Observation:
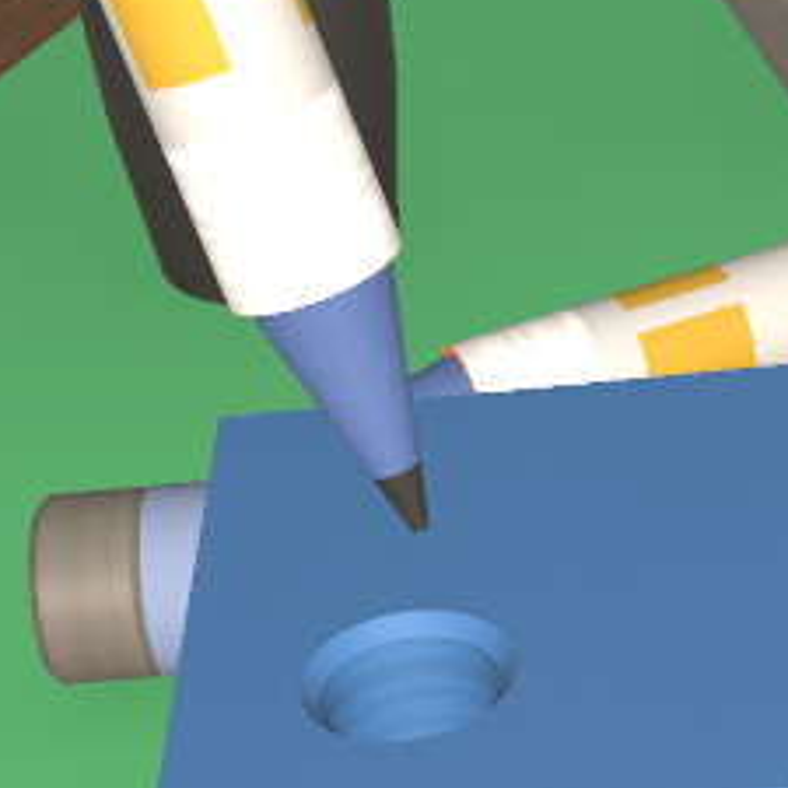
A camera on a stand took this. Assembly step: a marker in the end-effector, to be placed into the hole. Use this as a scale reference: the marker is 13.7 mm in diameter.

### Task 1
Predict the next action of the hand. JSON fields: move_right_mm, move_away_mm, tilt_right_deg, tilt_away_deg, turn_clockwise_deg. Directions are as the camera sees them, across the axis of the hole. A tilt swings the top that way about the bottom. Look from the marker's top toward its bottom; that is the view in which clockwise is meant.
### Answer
{"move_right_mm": -2.8, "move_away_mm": -1.6, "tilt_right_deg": 12, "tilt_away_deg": -12, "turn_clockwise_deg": 0}
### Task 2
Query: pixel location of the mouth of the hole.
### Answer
[408, 674]
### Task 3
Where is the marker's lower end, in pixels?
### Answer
[420, 528]
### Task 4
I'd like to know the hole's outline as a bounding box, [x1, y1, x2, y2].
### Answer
[317, 621, 497, 729]
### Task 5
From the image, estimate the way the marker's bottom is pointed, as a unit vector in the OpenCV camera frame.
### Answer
[0.32, 0.88, 0.36]
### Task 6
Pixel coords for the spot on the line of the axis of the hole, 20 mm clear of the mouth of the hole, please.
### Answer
[370, 458]
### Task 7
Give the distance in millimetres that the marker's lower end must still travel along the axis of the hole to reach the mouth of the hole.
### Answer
12 mm
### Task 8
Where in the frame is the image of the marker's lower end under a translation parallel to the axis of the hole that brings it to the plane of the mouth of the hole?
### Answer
[442, 656]
